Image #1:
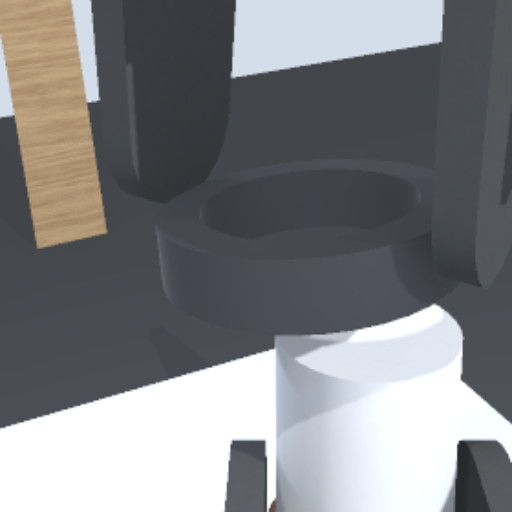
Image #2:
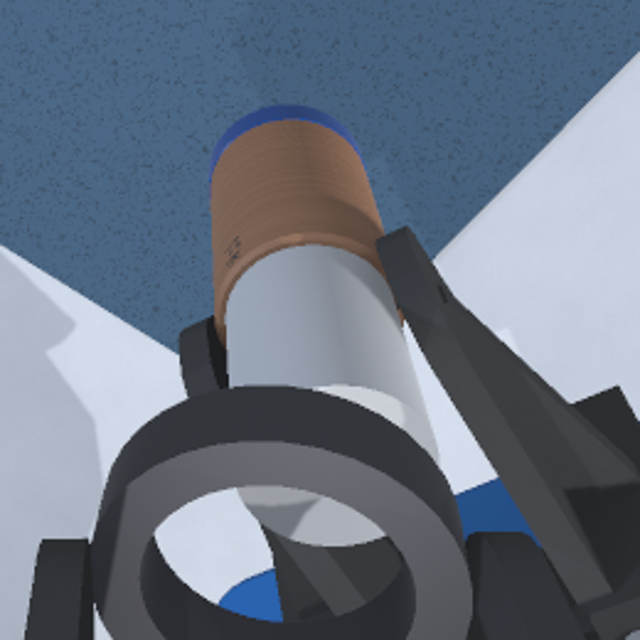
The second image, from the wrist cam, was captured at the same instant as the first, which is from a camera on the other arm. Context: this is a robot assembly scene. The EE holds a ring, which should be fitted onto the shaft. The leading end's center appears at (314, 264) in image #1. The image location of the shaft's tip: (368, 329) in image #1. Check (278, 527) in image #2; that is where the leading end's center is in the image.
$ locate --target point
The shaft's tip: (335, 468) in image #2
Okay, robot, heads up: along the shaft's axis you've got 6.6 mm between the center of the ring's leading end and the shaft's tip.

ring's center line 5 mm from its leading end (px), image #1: (310, 221)
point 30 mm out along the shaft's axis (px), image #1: (375, 62)
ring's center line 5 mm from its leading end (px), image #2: (276, 570)
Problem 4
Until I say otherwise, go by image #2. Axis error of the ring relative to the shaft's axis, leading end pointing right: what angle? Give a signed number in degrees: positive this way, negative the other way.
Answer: 6
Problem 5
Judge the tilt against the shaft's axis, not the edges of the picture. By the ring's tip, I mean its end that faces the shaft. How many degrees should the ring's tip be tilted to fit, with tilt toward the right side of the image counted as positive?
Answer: -6°
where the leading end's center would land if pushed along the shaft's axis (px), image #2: (273, 475)
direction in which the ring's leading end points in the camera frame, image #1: [0.09, 0.98, 0.15]
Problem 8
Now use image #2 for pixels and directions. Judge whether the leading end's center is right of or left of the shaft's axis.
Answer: left
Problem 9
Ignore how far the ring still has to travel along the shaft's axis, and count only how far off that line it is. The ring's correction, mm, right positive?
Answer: 6.3 mm
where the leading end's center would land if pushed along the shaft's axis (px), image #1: (314, 319)
